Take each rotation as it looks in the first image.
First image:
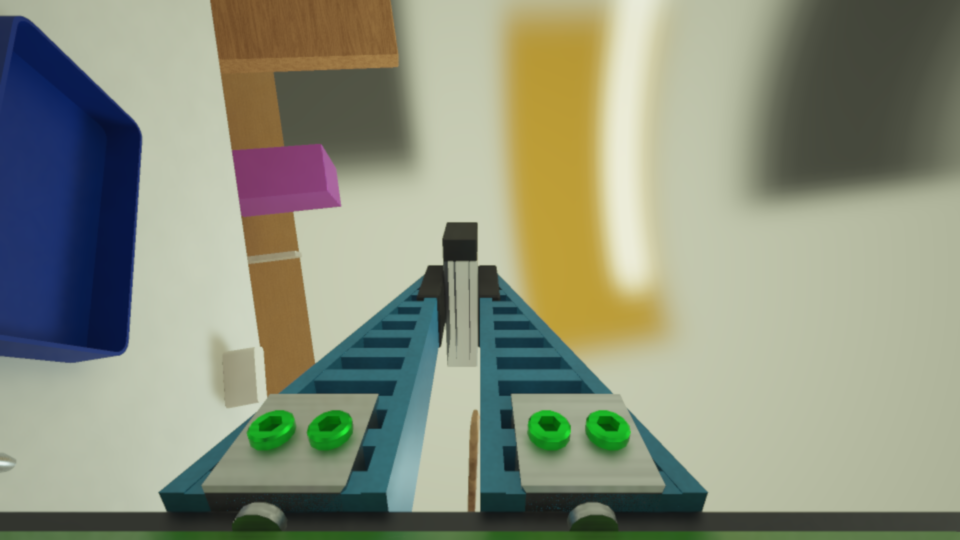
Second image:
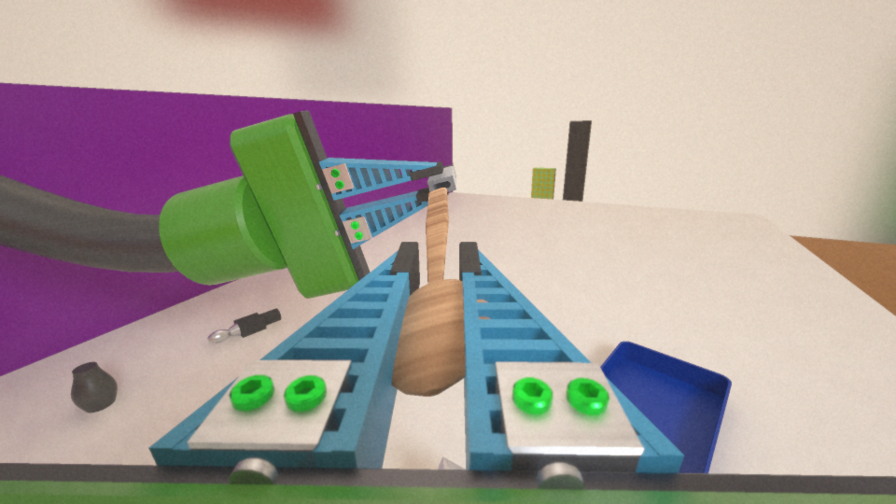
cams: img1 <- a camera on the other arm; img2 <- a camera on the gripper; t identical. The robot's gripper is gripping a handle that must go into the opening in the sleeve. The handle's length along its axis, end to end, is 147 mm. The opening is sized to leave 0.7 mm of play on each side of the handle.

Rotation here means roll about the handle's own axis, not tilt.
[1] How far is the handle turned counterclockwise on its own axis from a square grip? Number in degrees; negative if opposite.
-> -18
